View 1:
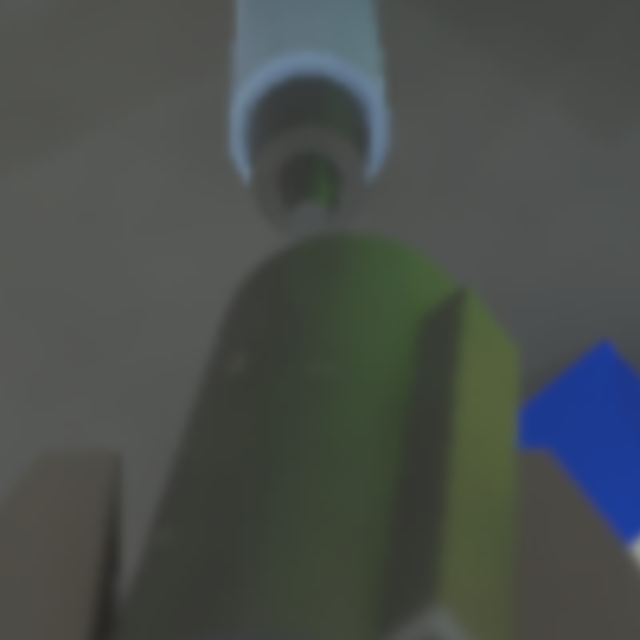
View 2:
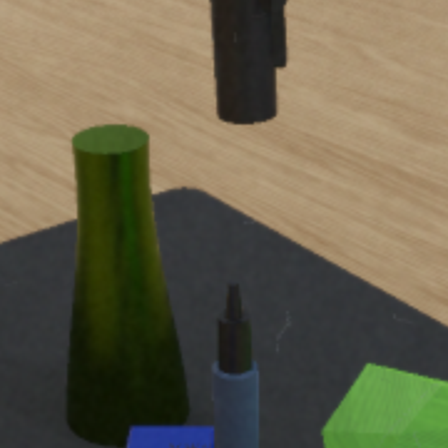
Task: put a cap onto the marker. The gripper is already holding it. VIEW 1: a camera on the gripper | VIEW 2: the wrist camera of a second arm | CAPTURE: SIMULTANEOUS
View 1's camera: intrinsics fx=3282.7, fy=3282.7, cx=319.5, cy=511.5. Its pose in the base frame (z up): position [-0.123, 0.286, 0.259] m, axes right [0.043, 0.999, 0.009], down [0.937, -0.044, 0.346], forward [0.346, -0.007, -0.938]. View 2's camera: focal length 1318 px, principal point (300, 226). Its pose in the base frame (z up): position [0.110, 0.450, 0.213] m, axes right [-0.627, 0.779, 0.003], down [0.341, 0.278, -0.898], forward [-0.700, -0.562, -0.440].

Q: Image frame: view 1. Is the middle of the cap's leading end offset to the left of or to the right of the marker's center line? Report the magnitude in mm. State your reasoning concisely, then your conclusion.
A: Leading end at (349, 360), marker at (310, 220)
Gap along the axis ≈ 37.5 mm
Pushed straight on, it lands at (338, 159)
Its miss has a component of 27.7 px to the right
Scale that way ≈ 17.65 px/mm
Offset = 27.7 / 17.65 = 1.6 mm
Answer: right, 1.6 mm

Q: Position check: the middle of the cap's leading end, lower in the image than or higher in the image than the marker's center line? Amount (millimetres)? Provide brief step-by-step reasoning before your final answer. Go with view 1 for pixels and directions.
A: Leading end at (349, 360), marker at (310, 220)
Gap along the axis ≈ 37.5 mm
Pushed straight on, it lands at (338, 159)
Its miss has a component of 60.4 px toward the top of the picture
Scale that way ≈ 17.16 px/mm
Offset = 60.4 / 17.16 = 3.5 mm
Answer: higher, 3.5 mm

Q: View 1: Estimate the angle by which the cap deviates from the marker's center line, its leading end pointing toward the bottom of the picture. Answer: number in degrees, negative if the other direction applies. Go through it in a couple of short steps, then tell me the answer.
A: Leading end at (349, 360)
30 mm back along its center line: (304, 588)
If it were straight, that would be at (363, 604)
The difference has a component of 16.0 px toward the top of the picture
At about 25.0 px/mm, that's 16.0 / 25.0 = 0.6 mm
Its tail end leans asin(0.6 / 30) = 1° that way, so its leading end points toward the bottom of the picture
Answer: 1

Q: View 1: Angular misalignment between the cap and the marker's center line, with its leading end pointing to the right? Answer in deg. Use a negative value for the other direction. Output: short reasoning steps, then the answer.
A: Leading end at (349, 360)
30 mm back along its center line: (304, 588)
If it were straight, that would be at (363, 604)
The difference has a component of 59.5 px to the left
At about 26.9 px/mm, that's 59.5 / 26.9 = 2.2 mm
Its tail end leans asin(2.2 / 30) = 4° that way, so its leading end points to the right
Answer: 4
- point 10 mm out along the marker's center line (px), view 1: (311, 268)
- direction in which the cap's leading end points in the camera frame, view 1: [0.07, -0.33, 0.94]
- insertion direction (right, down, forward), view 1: [-0.01, -0.35, 0.94]
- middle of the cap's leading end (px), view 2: (247, 115)
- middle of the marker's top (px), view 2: (233, 282)
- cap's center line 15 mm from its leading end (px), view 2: (243, 42)
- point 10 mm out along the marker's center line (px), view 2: (232, 240)
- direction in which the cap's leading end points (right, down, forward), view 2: [0.04, 0.92, 0.38]
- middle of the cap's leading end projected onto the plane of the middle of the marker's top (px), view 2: (250, 278)
